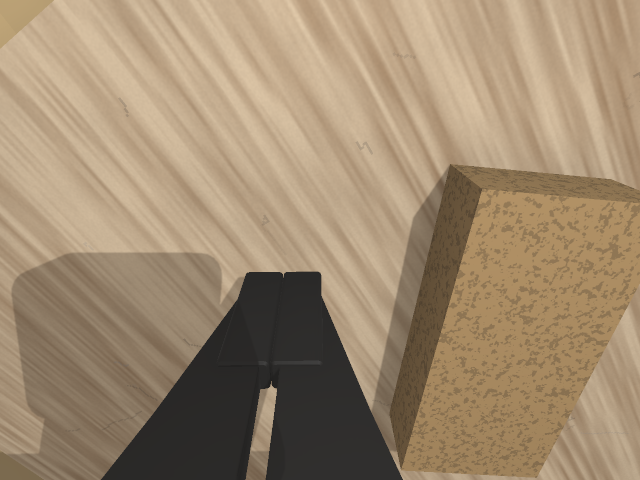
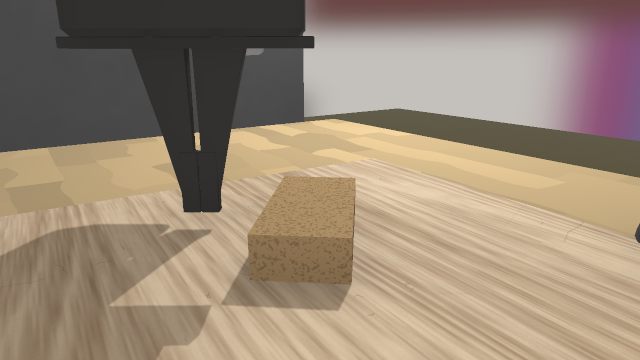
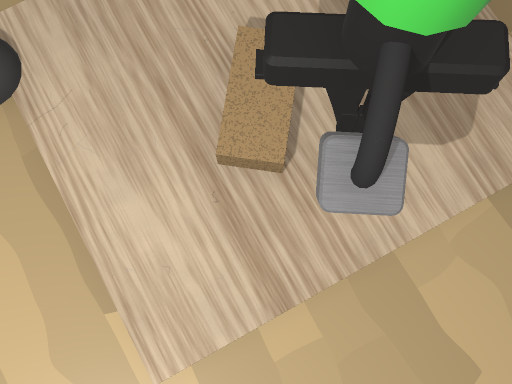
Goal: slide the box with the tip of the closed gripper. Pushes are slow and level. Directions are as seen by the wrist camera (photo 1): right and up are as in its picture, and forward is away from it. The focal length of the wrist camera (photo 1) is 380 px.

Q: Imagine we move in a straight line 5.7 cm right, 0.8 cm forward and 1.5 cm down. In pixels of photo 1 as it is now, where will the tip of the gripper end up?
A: (471, 328)

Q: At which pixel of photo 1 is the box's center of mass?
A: (497, 336)

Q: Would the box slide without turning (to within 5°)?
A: Yes

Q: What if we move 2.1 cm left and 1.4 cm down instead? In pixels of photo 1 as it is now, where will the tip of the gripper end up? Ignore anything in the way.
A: (212, 330)
